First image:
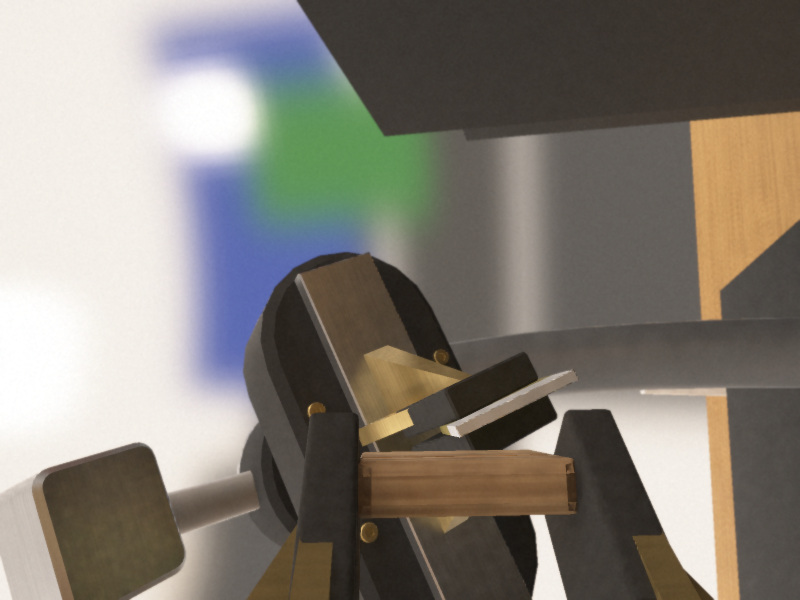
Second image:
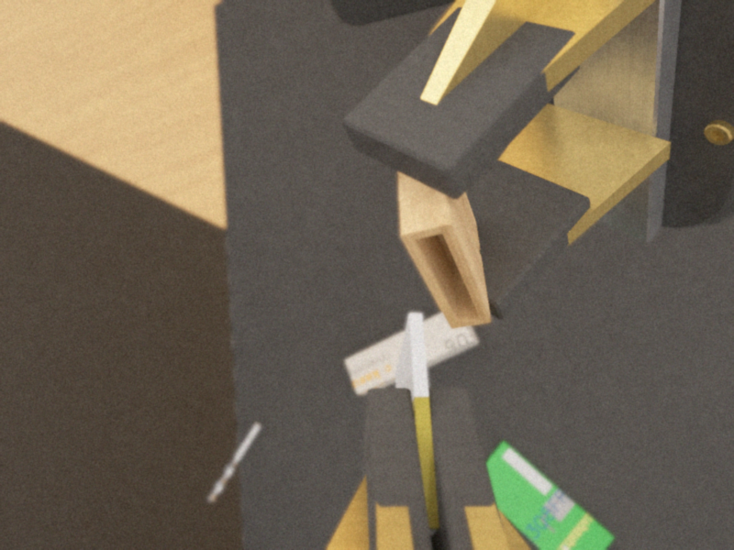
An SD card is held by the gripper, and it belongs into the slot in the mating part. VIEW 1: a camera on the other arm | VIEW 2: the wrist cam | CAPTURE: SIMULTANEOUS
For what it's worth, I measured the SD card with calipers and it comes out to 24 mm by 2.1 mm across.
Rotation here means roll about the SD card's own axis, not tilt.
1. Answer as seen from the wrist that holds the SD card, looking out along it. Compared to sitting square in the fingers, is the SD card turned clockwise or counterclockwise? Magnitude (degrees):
0°
